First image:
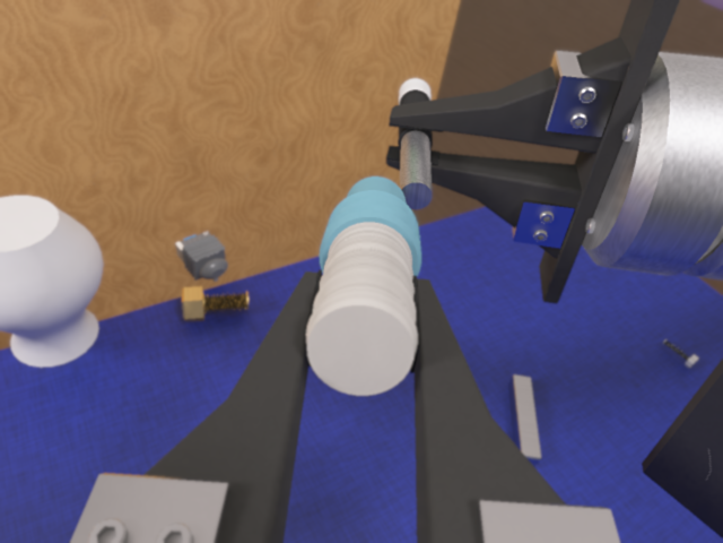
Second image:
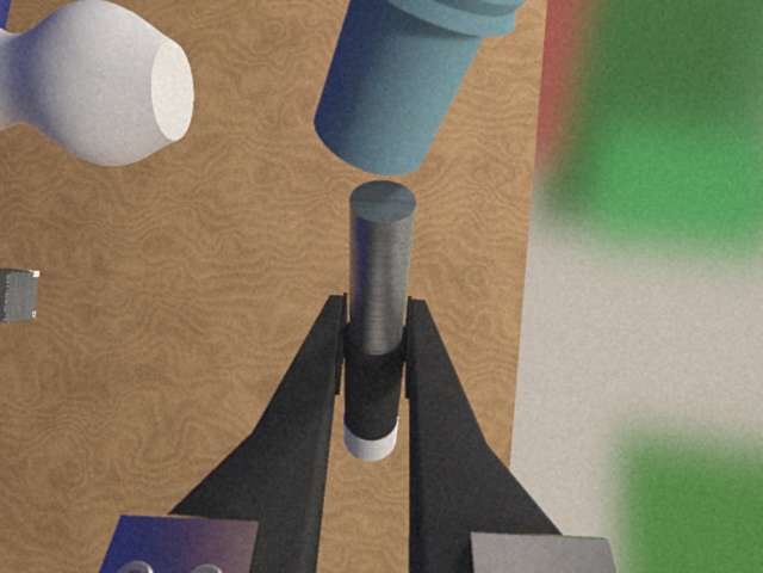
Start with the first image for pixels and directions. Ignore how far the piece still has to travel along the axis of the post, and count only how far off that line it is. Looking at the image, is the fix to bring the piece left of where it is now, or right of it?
The fix is to bring it right.
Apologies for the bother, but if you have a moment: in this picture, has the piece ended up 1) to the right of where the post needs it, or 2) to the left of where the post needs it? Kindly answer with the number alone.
2
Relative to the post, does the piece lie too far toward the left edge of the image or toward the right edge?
It lies too far toward the left edge.
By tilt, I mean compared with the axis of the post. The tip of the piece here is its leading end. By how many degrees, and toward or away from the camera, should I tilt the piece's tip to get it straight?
17.4 degrees, toward the camera.
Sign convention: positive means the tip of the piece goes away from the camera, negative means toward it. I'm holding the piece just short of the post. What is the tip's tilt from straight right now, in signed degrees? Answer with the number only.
17.4
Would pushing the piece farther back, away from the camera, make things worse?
Yes
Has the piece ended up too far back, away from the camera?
Yes
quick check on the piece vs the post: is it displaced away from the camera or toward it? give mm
away from the camera, 1.9 mm
